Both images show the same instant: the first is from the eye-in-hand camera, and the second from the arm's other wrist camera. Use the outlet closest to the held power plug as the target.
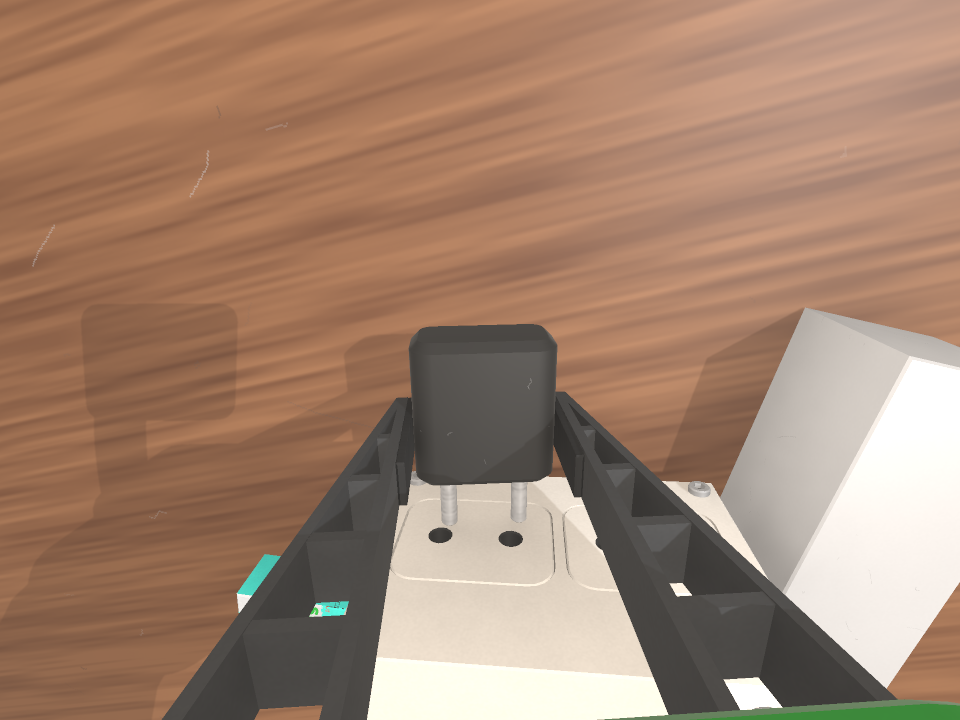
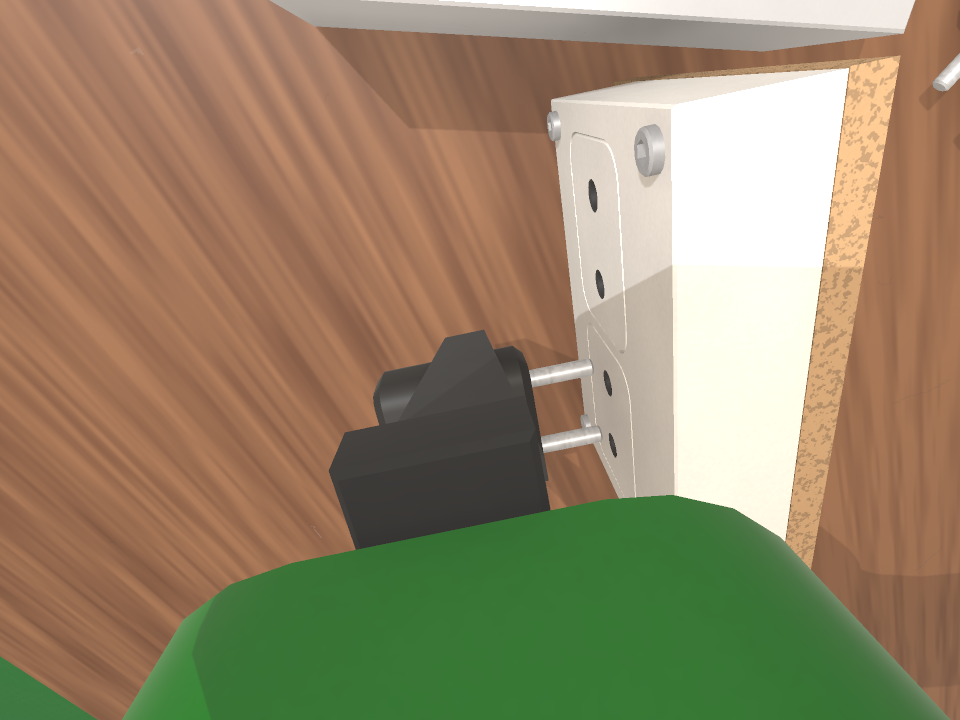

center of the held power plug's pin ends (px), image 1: [484, 520]
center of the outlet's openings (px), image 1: [475, 536]
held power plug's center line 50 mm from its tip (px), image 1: [482, 347]
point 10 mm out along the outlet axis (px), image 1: [474, 505]
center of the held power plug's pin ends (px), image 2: [596, 400]
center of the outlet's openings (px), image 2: [610, 415]
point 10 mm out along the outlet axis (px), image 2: [571, 423]
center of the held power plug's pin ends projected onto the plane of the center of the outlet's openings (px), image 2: [604, 398]
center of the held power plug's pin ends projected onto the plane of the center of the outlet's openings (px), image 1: [484, 526]
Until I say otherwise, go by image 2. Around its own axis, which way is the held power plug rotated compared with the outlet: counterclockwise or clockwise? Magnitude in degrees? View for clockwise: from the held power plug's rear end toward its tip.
counterclockwise, 8°
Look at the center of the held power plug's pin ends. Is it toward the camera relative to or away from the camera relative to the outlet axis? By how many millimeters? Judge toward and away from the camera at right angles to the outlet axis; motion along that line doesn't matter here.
away, 2.5 mm
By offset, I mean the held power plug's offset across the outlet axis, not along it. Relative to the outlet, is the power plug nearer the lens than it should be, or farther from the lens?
Farther
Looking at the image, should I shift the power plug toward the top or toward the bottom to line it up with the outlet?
Shift it toward the bottom of the image.
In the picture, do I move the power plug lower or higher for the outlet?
Move it lower in the picture.
